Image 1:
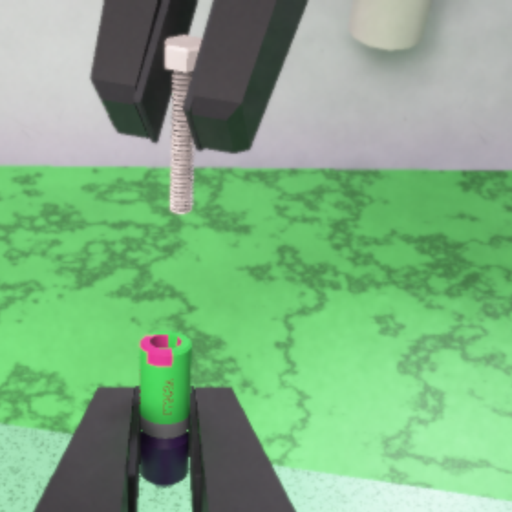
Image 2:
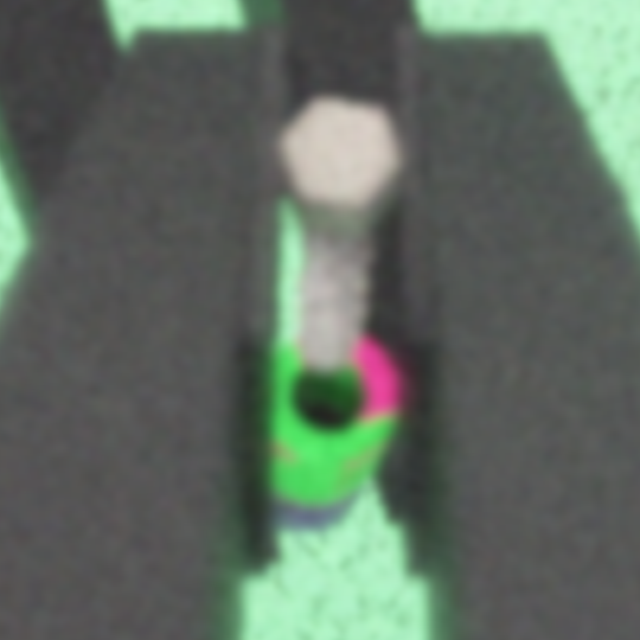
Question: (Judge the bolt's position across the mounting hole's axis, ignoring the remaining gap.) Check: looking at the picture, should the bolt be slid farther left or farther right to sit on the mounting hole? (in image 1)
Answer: Farther left

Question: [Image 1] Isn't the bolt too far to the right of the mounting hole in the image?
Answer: Yes

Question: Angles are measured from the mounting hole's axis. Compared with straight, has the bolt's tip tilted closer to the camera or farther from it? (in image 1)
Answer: Farther from the camera.

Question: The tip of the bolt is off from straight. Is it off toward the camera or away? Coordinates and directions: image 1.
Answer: away

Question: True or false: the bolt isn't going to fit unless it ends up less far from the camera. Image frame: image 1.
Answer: True
